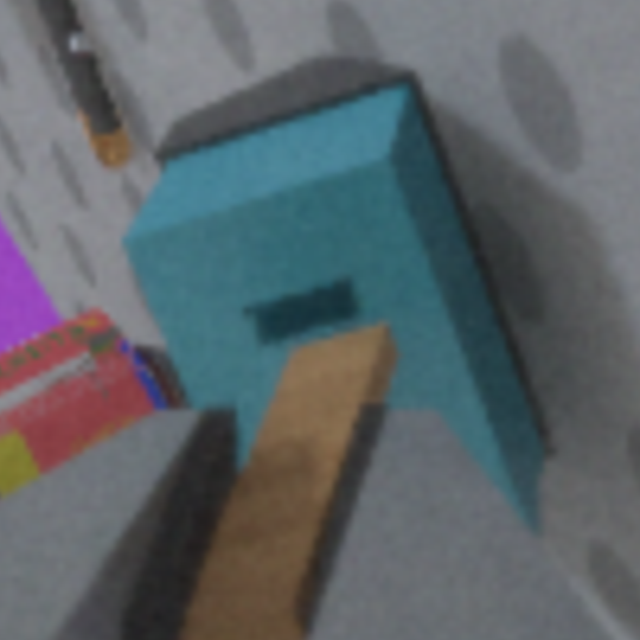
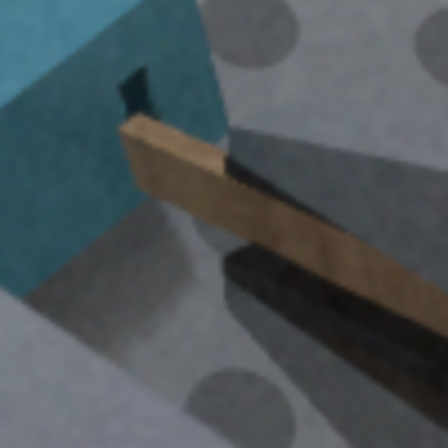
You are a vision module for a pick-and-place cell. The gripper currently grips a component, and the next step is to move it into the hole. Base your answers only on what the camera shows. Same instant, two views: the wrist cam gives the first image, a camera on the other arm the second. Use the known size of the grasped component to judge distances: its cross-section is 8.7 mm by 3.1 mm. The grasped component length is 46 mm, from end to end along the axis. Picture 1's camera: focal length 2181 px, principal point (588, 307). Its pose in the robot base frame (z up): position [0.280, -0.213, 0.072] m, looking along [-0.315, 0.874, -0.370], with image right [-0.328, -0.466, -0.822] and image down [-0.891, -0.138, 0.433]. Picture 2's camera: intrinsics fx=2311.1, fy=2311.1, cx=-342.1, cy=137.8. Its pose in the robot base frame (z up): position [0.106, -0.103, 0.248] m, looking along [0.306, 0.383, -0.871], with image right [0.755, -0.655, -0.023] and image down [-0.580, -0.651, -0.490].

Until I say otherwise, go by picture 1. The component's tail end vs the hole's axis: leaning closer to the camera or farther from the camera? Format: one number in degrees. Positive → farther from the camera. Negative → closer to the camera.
3
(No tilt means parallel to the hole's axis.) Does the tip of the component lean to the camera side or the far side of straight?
It leans to the camera side, by 3°.
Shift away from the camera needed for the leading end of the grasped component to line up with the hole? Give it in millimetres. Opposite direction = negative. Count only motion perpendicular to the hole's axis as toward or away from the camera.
-1.3
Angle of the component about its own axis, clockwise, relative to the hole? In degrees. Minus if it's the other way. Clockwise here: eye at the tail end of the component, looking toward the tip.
0
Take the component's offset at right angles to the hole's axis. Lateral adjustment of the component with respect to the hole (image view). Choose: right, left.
Left
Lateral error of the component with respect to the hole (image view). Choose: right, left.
Right
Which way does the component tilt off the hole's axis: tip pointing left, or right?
Right
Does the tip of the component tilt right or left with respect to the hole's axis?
Right
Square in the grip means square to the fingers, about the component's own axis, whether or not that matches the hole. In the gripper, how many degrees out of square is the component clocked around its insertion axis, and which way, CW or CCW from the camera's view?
18° CCW
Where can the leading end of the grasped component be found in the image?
(346, 351)
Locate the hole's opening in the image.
(305, 314)
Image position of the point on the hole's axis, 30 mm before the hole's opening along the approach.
(256, 462)
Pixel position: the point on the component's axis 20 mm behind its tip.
(306, 459)
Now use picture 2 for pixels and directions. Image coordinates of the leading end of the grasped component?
(138, 151)
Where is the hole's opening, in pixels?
(141, 108)
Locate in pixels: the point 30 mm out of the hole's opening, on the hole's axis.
(345, 203)
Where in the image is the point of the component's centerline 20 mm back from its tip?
(264, 209)
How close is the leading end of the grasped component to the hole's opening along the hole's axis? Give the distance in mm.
2.3 mm
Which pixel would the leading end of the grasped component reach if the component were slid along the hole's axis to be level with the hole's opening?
(123, 144)
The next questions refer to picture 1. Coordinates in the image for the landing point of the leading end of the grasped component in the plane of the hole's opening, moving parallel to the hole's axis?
(349, 341)
